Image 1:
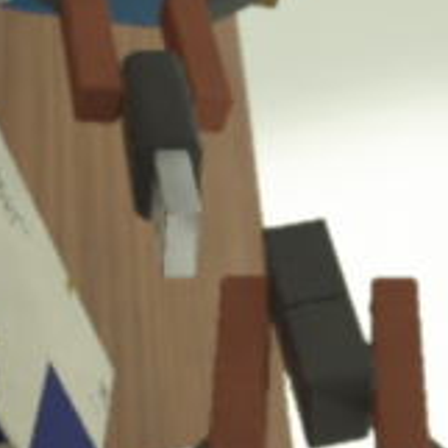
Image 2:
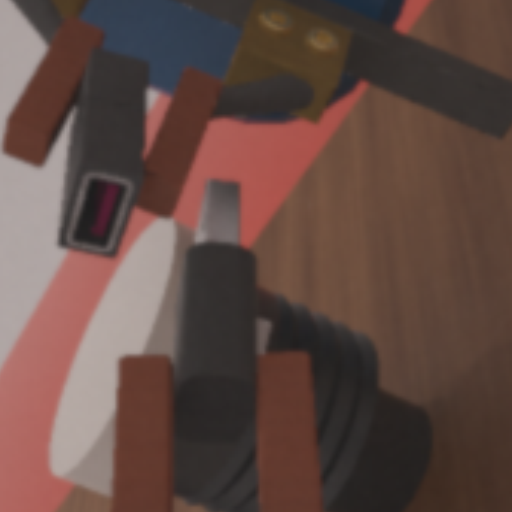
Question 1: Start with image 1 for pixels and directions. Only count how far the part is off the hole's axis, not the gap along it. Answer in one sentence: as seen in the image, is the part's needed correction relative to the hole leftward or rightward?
Its needed correction is rightward.

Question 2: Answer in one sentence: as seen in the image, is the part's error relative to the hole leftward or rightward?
Its error is leftward.

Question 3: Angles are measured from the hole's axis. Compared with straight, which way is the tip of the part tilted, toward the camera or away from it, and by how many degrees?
Toward the camera, 2°

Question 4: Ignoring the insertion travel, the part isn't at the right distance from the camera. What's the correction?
Move it farther from the camera.

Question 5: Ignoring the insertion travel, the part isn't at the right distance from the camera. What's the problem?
It's too close to the camera.

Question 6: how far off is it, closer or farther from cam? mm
closer, 8 mm
